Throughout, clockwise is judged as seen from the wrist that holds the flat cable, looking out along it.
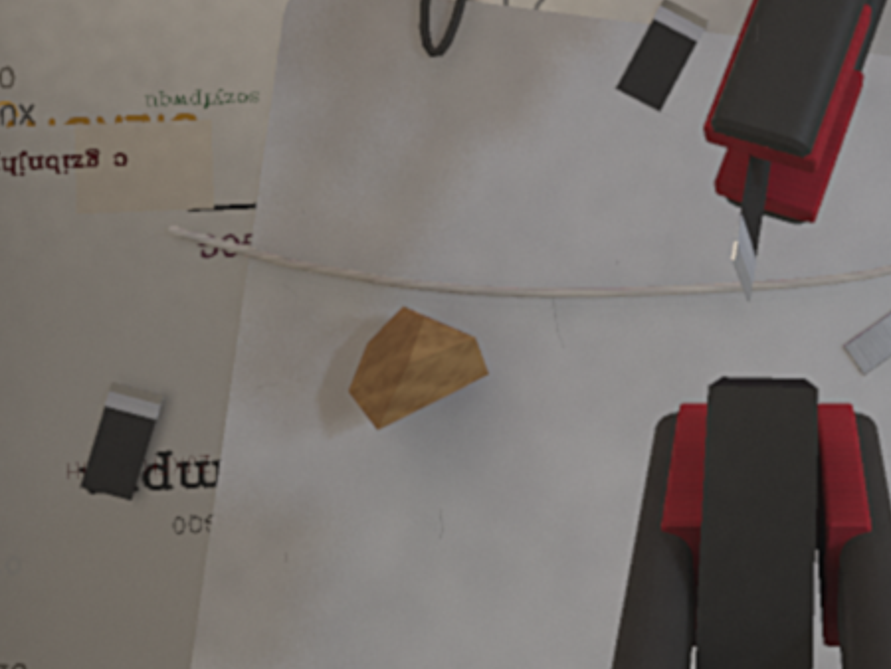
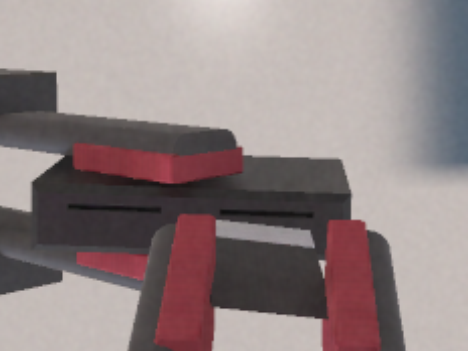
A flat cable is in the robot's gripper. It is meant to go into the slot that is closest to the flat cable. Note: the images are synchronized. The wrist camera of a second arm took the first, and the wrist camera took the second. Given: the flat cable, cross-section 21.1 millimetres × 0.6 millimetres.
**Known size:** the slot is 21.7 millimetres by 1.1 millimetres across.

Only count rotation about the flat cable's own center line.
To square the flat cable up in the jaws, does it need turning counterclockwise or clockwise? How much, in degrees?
Counterclockwise, 6°
